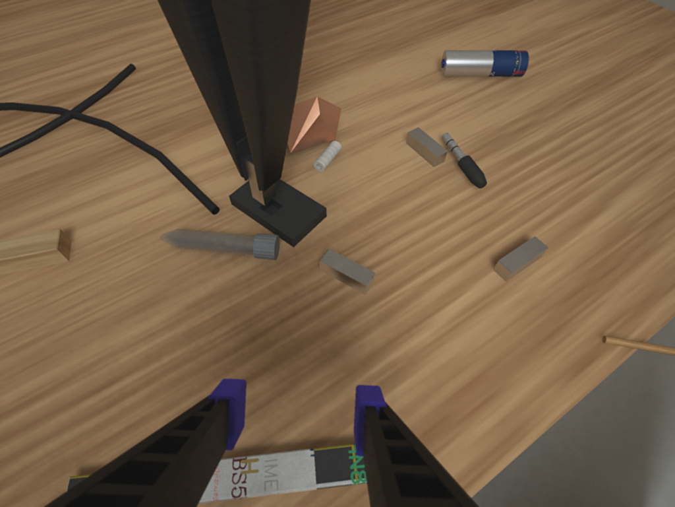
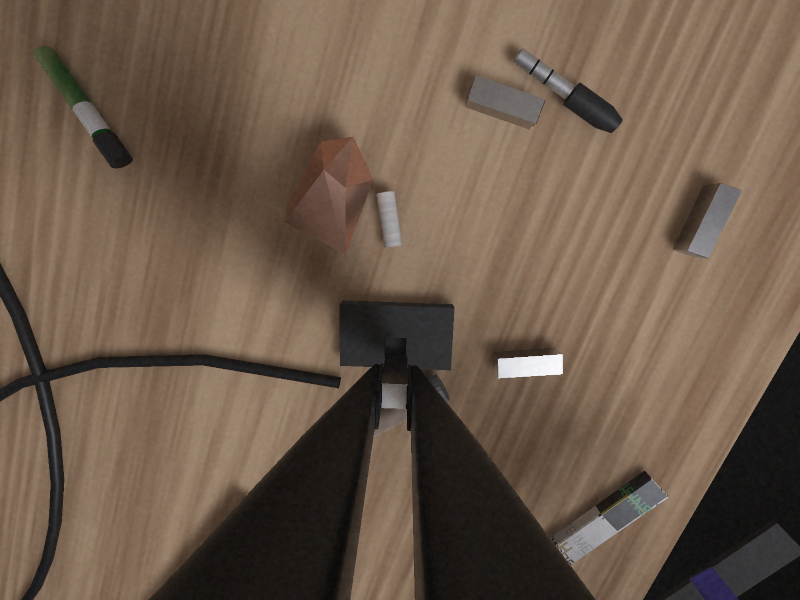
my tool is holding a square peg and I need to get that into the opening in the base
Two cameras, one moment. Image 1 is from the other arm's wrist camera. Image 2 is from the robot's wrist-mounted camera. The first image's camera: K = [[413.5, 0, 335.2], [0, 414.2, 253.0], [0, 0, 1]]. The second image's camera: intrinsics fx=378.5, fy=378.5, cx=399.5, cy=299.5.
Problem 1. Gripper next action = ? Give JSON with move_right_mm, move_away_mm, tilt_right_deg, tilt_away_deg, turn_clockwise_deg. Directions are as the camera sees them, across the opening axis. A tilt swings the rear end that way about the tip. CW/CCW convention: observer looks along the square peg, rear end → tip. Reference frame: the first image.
{"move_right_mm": 2.6, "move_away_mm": 3.6, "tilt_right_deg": -1, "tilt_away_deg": 1, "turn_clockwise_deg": 0}

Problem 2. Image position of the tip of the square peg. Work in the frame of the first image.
(264, 196)

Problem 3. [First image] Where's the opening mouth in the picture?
(270, 206)

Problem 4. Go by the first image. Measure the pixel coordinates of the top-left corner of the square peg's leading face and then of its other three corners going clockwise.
(252, 197), (264, 187), (276, 196), (264, 205)

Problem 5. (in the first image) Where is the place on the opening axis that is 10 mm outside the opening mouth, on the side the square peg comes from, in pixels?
(268, 196)

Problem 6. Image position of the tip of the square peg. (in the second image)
(396, 366)

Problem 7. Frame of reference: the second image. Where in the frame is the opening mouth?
(395, 348)

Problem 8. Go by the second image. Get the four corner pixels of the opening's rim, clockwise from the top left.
(384, 337), (406, 338), (405, 358), (384, 357)

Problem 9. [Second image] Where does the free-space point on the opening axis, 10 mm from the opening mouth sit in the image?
(394, 354)

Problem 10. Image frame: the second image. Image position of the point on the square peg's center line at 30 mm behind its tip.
(394, 393)

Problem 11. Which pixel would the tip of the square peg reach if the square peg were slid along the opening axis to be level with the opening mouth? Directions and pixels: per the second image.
(397, 356)

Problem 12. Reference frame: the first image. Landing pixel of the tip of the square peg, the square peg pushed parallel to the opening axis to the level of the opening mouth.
(267, 211)
